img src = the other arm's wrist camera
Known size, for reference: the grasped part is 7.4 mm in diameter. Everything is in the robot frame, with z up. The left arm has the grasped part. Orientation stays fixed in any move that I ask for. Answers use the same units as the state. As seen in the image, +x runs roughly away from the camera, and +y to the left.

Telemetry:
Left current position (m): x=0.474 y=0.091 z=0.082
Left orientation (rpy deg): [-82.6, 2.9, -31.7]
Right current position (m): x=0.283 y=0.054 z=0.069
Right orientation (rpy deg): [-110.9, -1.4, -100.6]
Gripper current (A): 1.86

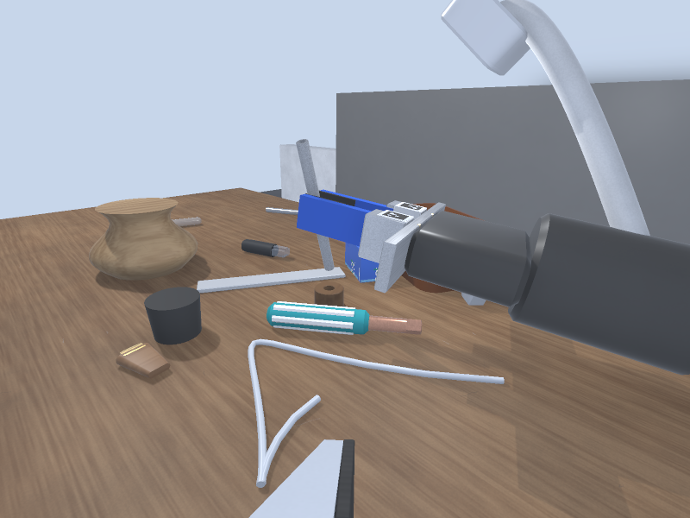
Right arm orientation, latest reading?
[-110.9, -1.4, -100.6]
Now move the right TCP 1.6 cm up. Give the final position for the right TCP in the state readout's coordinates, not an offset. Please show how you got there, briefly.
Now at x=0.283 y=0.054 z=0.069
Move by x=0.000 y=0.000 z=0.016
x: 0.283 + 0.000 = 0.283
y: 0.054 + 0.000 = 0.054
z: 0.069 + 0.016 = 0.085
Answer: x=0.283 y=0.054 z=0.085
